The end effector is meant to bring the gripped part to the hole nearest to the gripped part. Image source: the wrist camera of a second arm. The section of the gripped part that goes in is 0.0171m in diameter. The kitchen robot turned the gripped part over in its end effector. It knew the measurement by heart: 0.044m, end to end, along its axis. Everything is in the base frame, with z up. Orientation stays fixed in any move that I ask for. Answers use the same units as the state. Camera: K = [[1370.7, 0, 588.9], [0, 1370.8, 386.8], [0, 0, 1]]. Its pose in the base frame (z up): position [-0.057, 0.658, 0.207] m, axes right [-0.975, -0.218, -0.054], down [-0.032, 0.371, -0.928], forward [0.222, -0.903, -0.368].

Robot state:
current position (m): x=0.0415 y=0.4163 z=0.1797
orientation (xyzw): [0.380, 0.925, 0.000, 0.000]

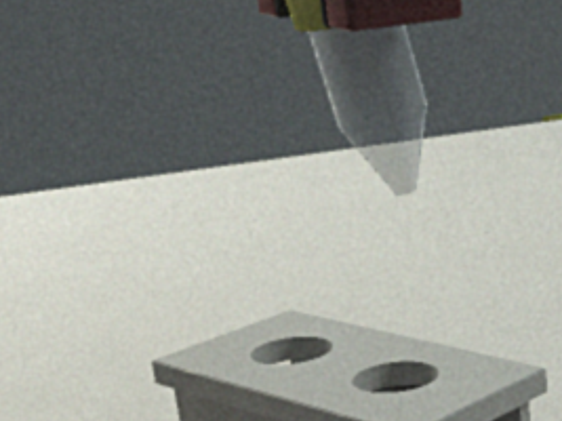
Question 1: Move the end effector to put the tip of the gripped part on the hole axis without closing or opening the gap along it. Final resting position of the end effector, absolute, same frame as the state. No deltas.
x=0.0474 y=0.4174 z=0.1797
